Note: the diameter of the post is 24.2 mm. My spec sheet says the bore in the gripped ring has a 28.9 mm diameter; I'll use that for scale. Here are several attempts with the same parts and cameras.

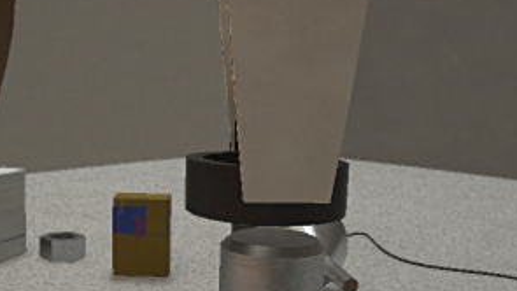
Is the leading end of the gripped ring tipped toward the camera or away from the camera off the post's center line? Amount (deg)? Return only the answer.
0 degrees
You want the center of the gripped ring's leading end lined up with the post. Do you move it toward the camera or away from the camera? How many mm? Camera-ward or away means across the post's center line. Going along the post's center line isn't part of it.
away, 0.1 mm
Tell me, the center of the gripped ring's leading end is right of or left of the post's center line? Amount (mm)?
left, 2.2 mm

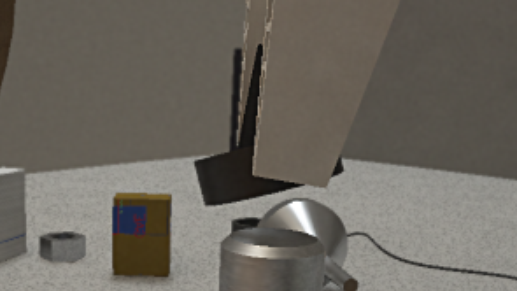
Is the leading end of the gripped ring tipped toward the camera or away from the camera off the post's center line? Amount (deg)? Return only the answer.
toward, 4 degrees
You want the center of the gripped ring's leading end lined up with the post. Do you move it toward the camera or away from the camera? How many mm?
toward, 19.3 mm
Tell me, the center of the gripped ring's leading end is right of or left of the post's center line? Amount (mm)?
left, 0.4 mm

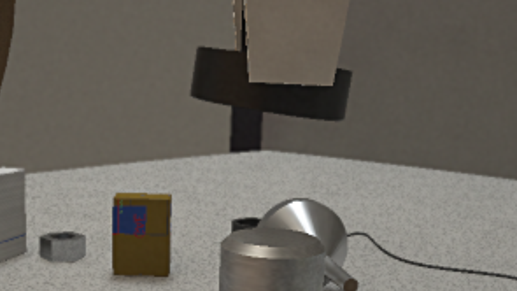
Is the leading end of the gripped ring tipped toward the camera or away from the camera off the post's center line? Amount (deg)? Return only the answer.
away, 2 degrees
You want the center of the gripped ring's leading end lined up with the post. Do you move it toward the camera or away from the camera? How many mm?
toward, 7.8 mm
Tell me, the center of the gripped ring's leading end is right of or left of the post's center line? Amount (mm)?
left, 3.0 mm

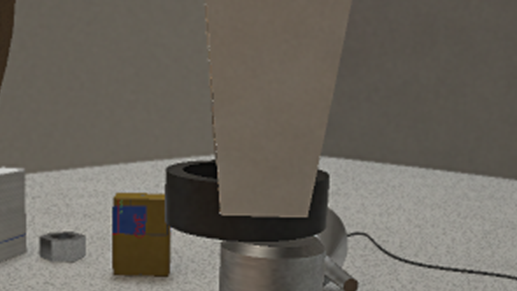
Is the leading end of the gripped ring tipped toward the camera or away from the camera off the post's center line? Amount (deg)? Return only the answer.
away, 2 degrees
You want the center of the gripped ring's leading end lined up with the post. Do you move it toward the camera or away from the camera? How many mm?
away, 0.9 mm
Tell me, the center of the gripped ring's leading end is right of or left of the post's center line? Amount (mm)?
left, 6.5 mm

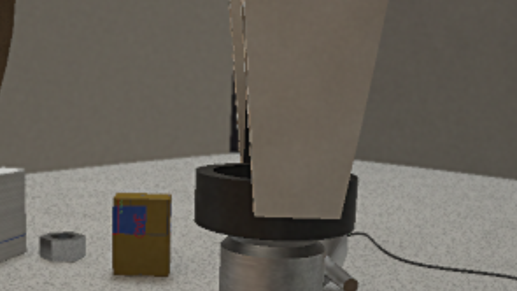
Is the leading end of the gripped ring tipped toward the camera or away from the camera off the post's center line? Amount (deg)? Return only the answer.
0 degrees
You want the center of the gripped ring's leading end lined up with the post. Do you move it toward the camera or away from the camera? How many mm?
0.0 mm
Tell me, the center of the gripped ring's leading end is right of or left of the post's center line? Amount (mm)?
0.0 mm
